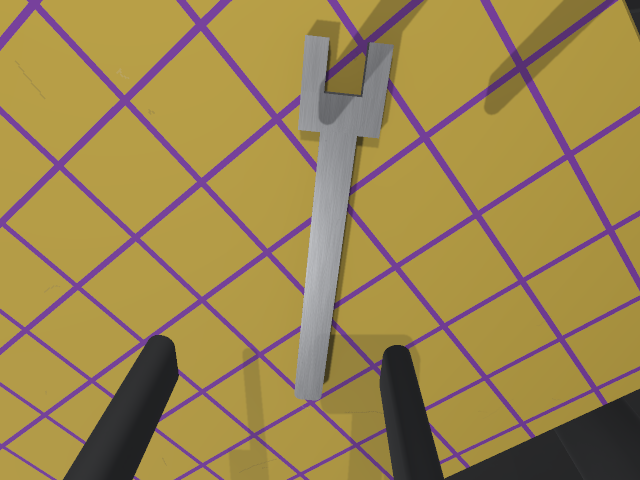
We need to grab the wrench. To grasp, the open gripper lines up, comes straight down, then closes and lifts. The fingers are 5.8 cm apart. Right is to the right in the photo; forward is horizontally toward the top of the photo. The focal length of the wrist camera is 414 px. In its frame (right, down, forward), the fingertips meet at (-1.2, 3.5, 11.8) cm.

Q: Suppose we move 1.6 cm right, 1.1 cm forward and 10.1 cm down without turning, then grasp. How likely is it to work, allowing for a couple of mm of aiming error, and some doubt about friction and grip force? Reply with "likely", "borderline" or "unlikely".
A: likely

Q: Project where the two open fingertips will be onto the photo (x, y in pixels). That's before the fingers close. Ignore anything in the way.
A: (272, 202) and (389, 207)

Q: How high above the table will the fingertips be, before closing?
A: 0.5 cm

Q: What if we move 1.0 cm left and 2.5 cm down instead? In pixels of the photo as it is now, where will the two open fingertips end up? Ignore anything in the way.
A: (171, 309) and (342, 316)

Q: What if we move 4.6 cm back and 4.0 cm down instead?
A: (224, 381) and (362, 387)
